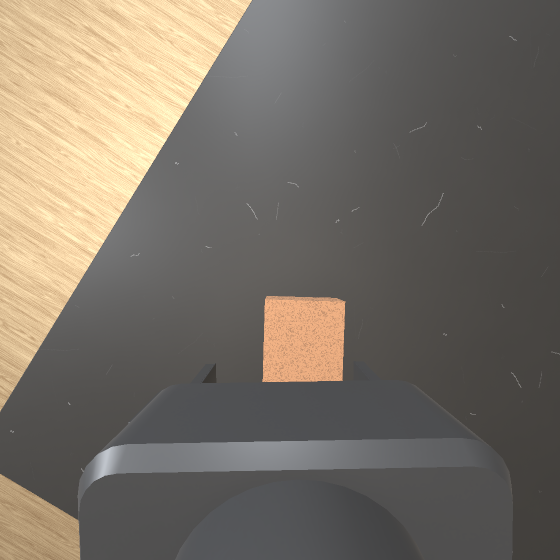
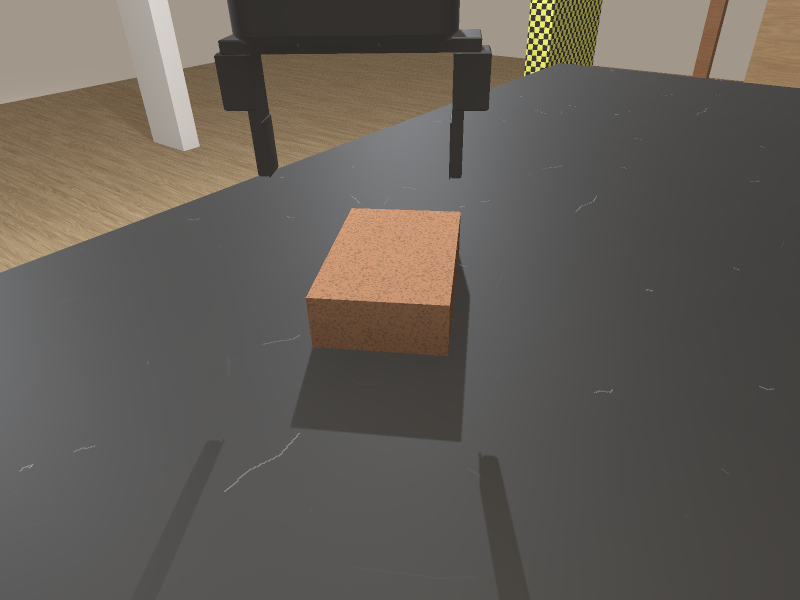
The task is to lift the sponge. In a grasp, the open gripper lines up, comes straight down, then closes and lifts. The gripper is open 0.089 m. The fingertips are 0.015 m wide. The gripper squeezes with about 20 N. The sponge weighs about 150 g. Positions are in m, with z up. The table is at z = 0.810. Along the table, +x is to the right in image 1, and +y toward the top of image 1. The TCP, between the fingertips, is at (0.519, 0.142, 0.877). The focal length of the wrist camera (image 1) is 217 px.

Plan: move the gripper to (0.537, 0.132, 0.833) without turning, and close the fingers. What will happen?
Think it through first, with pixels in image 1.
Open fingertips: (252, 361) and (356, 359)
Their height above the table: 0.023 m
Way in: clear.
The fingers overlap it by 0.006 m from their tips.
Width at the pads: 0.066 m
Once gripped, the pads press on it head-on.
Weight: about 150 g
Center of mass: (301, 355), 0.001 m horizontally from the middle of where it's gripped
The pads can hold that.
Answer: It's held firmly, and lifts cleanly.

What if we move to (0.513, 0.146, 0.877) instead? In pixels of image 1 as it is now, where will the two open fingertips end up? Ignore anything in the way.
(206, 367) and (343, 365)

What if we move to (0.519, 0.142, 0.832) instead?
(231, 350) and (335, 348)

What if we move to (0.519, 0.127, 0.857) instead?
(224, 381) and (343, 379)
